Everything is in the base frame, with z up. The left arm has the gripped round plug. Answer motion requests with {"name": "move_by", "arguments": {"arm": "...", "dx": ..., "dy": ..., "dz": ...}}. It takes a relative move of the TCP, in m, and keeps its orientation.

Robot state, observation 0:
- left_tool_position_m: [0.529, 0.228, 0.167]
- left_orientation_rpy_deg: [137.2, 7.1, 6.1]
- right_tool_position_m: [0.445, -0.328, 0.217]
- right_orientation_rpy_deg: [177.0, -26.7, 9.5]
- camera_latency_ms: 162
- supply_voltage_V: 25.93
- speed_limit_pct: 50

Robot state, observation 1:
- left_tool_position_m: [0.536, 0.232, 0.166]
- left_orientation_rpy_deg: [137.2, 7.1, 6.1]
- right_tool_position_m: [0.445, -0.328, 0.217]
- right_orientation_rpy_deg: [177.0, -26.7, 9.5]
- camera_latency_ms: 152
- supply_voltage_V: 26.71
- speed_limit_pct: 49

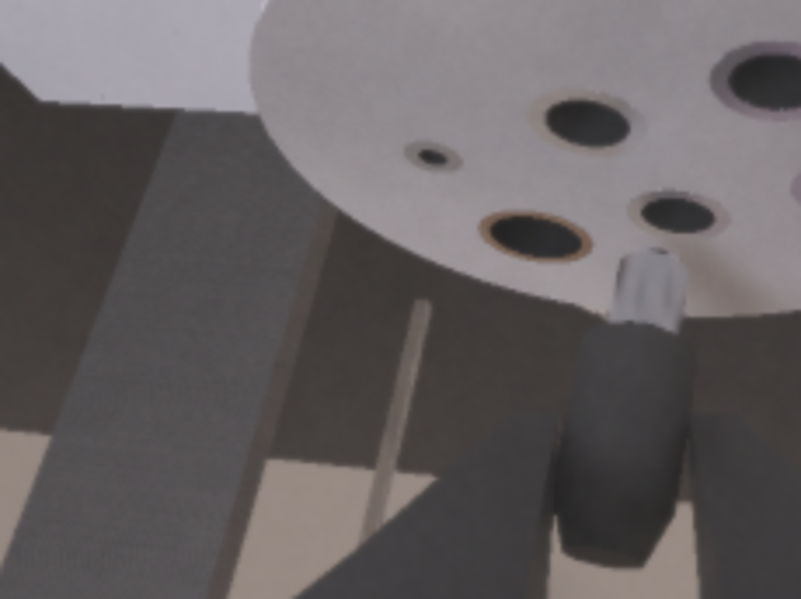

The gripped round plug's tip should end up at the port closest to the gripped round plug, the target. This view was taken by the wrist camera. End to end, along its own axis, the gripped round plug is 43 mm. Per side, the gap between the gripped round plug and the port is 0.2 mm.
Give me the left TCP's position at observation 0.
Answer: [0.529, 0.228, 0.167]

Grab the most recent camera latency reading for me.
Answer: 152 ms

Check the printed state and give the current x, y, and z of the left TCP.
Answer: [0.536, 0.232, 0.166]

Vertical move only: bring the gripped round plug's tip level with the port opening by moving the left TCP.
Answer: {"name": "move_by", "arguments": {"arm": "left", "dx": 0.000, "dy": 0.000, "dz": -0.005}}
